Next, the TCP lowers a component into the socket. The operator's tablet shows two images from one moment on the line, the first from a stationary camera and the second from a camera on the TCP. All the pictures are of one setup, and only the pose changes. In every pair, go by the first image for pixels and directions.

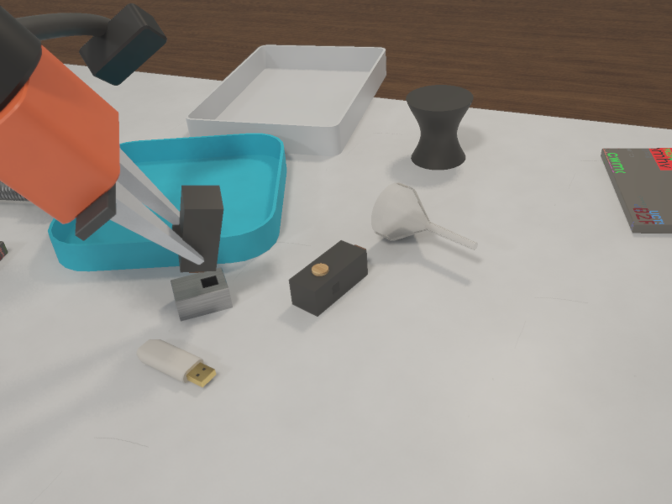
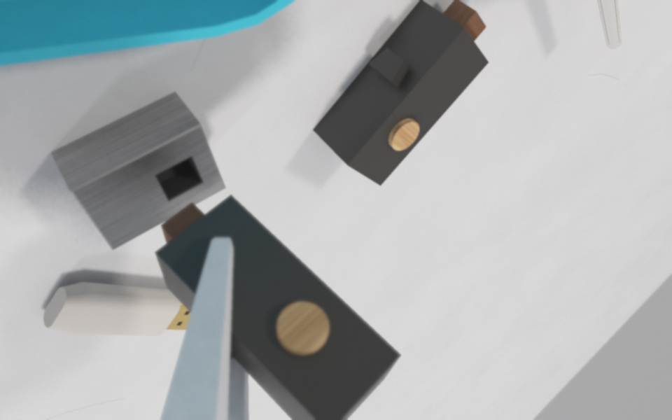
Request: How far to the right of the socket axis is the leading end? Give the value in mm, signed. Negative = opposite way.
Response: -6

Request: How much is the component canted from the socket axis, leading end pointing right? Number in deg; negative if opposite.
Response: -12.4

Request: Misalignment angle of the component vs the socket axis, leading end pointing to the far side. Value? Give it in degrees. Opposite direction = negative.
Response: 14.6

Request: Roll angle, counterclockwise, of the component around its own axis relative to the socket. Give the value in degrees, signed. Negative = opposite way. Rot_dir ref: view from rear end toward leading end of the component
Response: -4.4
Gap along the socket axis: 13 mm

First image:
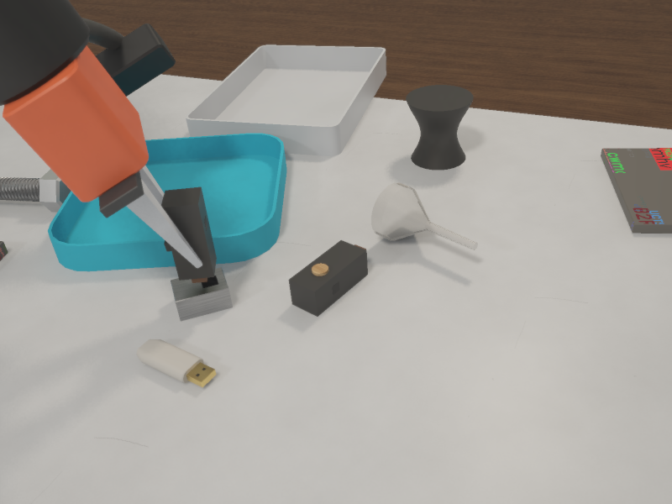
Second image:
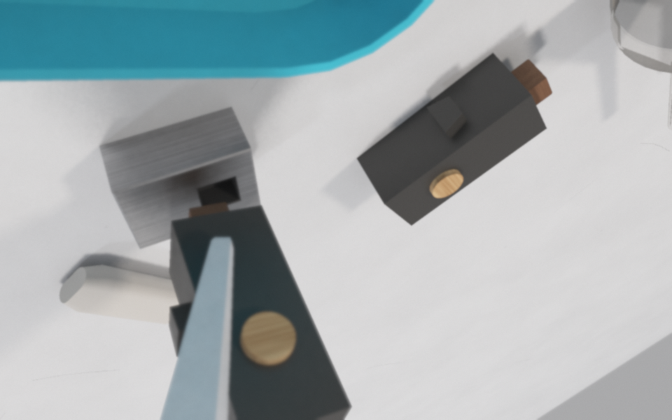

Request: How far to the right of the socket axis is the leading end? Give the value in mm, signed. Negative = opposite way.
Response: -5

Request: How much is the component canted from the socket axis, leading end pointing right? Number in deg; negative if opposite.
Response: 0.0

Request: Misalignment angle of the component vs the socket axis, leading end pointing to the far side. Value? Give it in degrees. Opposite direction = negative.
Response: 0.0

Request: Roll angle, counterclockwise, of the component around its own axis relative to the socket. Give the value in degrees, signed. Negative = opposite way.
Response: -14.5
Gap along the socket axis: 5 mm
